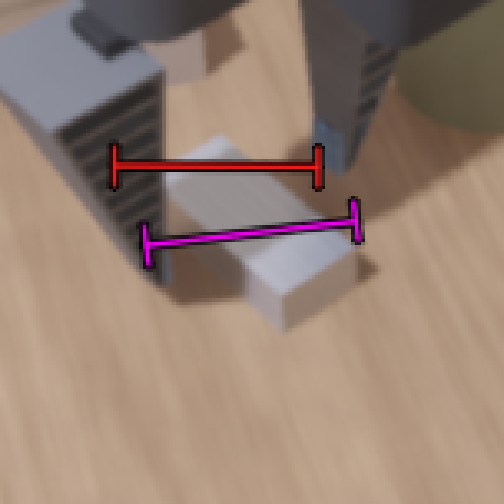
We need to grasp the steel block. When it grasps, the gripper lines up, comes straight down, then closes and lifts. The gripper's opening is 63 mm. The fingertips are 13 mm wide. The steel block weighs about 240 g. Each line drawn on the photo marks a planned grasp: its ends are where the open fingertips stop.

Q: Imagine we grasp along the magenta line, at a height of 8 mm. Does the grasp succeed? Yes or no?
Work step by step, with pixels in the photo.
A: Open fingertips: (146, 245) and (356, 221)
Way in: clear.
The fingers overlap it by 9 mm from their tips.
Width at the pads: 40 mm
Once gripped, the pads press on it about 10° from head-on.
Weight: about 240 g
Center of mass: (251, 232), 0 mm horizontally from the middle of where it's gripped
The pads can hold that.
Answer: Yes
